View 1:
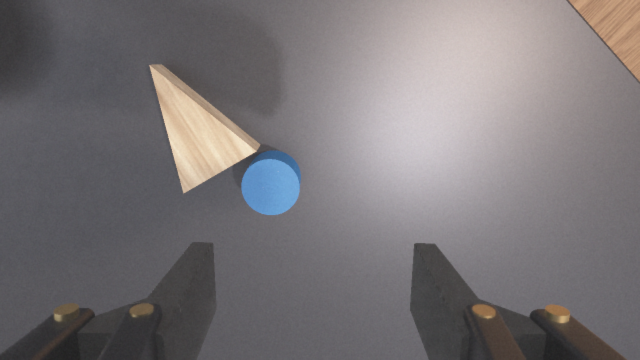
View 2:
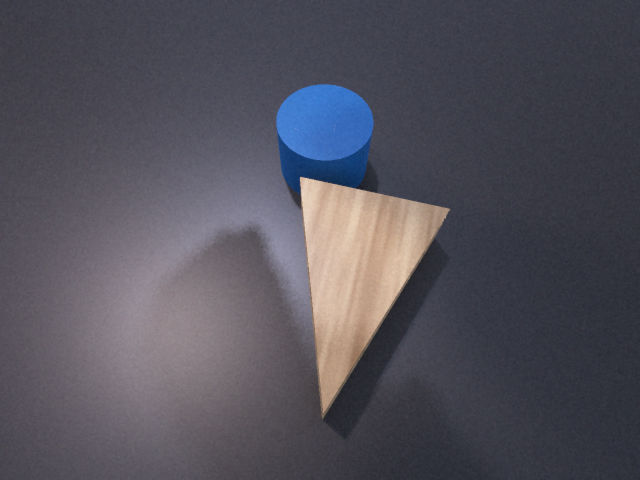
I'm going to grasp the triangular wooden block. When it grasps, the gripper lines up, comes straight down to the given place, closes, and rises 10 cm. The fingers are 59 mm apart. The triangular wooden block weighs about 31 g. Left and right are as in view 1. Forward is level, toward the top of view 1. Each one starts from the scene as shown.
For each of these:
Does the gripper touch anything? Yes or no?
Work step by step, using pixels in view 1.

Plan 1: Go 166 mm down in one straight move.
Path of the gripper's tip: [313, 277] to [314, 159]
Height above the table: 189 mm to 23 mm
After 161 mm, a finger hits the cylinder at [263, 159].
Answer: Yes

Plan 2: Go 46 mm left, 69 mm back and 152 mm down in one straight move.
Path of the gripper's tip: [313, 277] to [243, 267]
Height above the table: 189 mm to 37 mm
Nothing is in the way.
Answer: No
